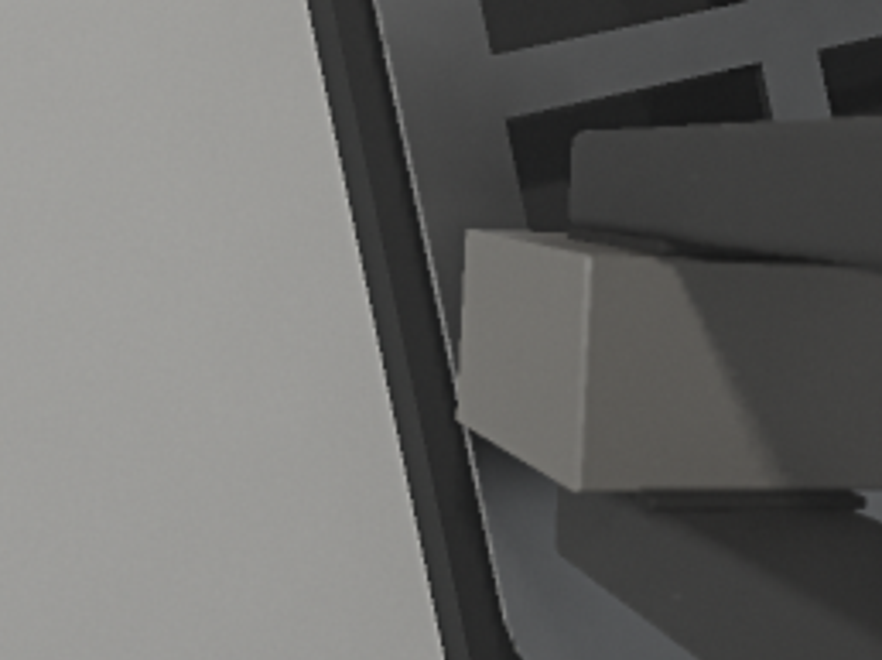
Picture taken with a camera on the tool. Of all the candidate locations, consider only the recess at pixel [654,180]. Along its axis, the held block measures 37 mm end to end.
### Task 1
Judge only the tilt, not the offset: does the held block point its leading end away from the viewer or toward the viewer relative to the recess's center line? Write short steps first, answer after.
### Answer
Leading end at [596, 326]
30 mm back along its center line: [713, 364]
If it were straight, that would be at [703, 358]
The difference has a component of 11.2 px away from the viewer
At about 12.28 px/mm, that's 11.2 / 12.28 = 0.9 mm
Its back end leans asin(0.9 / 30) = 2° that way, so its leading end points toward the viewer
So: toward

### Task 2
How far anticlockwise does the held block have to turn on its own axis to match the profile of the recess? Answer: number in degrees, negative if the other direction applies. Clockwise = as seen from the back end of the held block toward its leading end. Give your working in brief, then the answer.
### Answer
Across its leading end, its midline runs from [592, 420] to [601, 233]
Matched to the recess, that would run from [615, 417] to [578, 236]
So it's rolled about 15° clockwise
So: 15

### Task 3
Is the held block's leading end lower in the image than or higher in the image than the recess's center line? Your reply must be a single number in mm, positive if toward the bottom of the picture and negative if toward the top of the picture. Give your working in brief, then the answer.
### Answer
Leading end at [596, 326], recess at [654, 180]
Gap along the axis ≈ 7.1 mm
Pushed straight in, it lands at [576, 320]
Its miss has a component of 150.9 px toward the bottom of the picture
Scale that way ≈ 10.52 px/mm
Offset = 150.9 / 10.52 = 14.3 mm
So: 14.3

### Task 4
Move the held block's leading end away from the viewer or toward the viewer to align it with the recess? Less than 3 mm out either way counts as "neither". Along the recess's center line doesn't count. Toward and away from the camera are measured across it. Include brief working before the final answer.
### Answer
Leading end at [596, 326], recess at [654, 180]
Gap along the axis ≈ 7.1 mm
Pushed straight in, it lands at [576, 320]
Its miss has a component of 56.0 px toward the viewer
Scale that way ≈ 10.02 px/mm
Offset = 56.0 / 10.02 = 5.6 mm
So: away

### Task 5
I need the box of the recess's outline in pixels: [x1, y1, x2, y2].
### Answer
[504, 62, 798, 303]

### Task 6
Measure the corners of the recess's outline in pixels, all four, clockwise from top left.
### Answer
[504, 118], [761, 62], [798, 239], [543, 303]

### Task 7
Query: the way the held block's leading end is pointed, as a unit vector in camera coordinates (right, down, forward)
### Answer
[-0.30, 0.06, 0.95]

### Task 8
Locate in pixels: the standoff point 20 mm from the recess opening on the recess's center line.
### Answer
[723, 182]

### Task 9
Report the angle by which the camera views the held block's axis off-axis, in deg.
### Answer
18
